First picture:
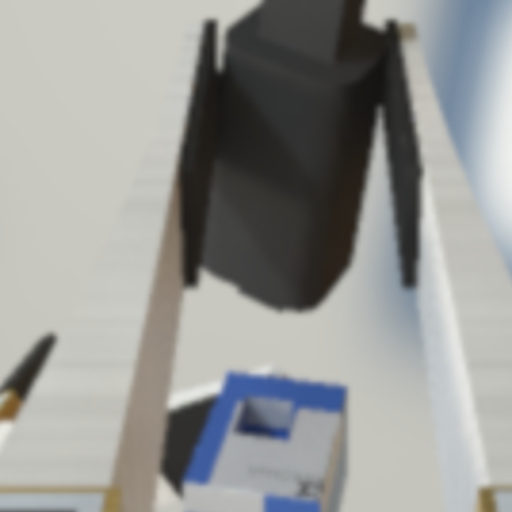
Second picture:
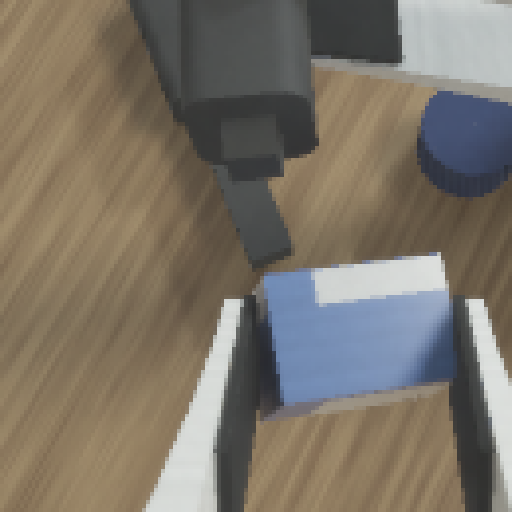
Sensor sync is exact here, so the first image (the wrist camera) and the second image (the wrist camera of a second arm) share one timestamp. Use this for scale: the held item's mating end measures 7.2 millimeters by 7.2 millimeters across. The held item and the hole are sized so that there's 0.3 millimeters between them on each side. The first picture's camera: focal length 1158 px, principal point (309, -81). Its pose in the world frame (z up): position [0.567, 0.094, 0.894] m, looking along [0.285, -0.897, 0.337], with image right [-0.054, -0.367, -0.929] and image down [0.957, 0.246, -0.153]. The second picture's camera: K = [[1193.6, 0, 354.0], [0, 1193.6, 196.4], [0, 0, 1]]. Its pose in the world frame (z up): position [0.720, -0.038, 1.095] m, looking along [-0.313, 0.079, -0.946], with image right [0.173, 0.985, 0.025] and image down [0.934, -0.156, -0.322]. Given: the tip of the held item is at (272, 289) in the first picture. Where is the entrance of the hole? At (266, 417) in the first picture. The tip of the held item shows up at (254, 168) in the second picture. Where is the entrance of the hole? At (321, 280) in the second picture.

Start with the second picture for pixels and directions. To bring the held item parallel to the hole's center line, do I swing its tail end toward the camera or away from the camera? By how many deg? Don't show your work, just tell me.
Toward, 10°
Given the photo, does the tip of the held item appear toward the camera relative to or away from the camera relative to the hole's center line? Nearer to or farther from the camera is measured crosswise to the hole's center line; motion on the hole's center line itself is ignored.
Toward
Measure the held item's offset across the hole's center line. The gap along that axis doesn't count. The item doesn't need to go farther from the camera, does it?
Yes, it does.
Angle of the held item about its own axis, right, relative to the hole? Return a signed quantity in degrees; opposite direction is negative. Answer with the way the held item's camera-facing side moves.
-16
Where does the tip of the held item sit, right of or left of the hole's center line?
Left
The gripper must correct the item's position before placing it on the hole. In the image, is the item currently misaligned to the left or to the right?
To the left
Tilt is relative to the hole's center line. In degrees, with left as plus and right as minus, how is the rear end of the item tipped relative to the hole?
-5°
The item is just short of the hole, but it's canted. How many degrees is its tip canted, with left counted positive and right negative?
+5°
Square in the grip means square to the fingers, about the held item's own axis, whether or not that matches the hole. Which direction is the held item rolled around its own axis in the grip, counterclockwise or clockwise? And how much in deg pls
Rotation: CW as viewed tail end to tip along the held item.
Clockwise, 27°
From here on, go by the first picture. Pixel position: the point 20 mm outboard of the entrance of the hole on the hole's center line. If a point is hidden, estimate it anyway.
(265, 291)
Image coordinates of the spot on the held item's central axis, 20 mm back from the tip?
(289, 173)
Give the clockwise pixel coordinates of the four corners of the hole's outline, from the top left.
(245, 395), (299, 402), (288, 441), (232, 433)
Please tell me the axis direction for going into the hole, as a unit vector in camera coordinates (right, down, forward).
[0.00, 0.96, 0.27]
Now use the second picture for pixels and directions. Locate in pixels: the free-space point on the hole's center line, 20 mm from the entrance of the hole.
(297, 137)
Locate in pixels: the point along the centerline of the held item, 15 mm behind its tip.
(248, 71)
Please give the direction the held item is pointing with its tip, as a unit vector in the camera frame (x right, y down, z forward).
[0.08, 0.90, -0.43]
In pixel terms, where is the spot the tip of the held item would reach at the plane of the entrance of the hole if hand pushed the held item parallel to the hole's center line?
(272, 285)
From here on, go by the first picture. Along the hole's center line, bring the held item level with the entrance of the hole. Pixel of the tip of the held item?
(272, 386)
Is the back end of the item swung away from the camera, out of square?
No
